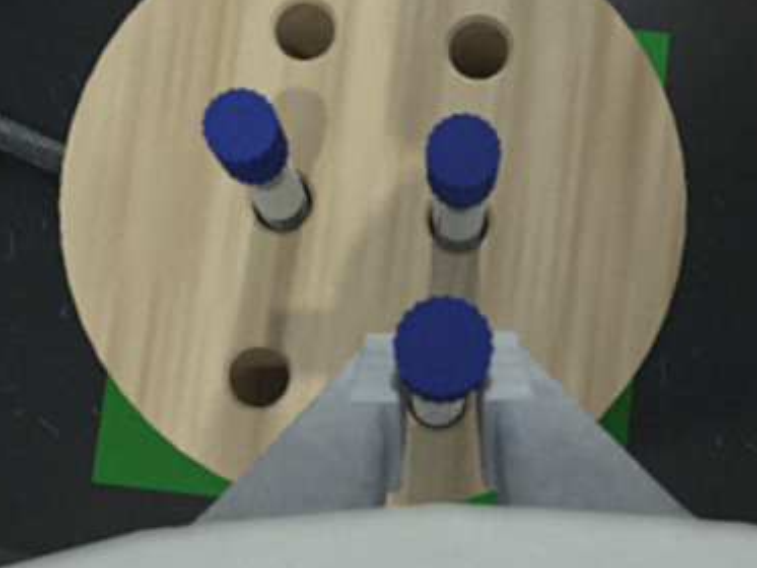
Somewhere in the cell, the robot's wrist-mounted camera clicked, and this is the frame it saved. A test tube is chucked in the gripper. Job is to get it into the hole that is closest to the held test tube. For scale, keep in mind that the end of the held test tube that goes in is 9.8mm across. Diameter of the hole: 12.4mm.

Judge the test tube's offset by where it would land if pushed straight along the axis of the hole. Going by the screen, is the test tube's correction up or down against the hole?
The correction is up on the screen.
